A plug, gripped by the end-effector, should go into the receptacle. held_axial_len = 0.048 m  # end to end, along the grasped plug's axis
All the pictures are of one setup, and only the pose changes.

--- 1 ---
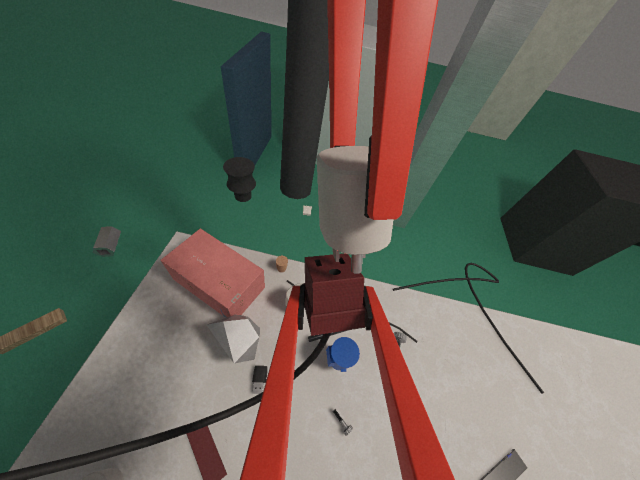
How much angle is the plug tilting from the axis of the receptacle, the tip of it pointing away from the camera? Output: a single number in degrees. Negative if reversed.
10

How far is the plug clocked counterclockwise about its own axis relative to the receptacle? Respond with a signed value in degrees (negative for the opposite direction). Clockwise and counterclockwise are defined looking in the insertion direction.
0

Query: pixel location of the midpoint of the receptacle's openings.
(332,266)

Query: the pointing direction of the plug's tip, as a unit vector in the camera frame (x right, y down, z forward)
[0.04, 0.84, 0.54]

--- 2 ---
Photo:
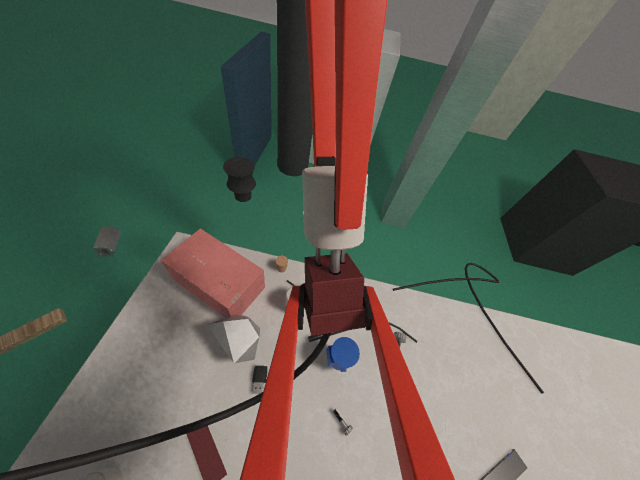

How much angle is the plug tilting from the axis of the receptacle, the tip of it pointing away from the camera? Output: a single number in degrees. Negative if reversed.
0

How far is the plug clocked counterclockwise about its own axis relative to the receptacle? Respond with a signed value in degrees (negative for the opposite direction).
0

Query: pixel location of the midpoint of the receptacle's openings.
(332,266)

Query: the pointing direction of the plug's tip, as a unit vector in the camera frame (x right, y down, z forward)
[0.00, 0.92, 0.39]

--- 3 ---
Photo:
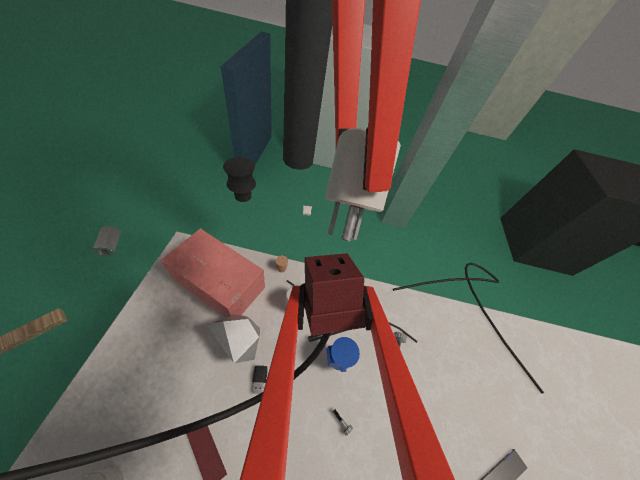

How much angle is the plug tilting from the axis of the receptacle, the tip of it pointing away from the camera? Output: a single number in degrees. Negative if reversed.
-15

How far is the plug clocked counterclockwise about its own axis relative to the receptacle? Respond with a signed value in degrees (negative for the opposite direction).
-7

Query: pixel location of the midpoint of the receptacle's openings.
(332,266)

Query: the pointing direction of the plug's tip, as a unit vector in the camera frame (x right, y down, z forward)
[-0.23, 0.96, 0.14]
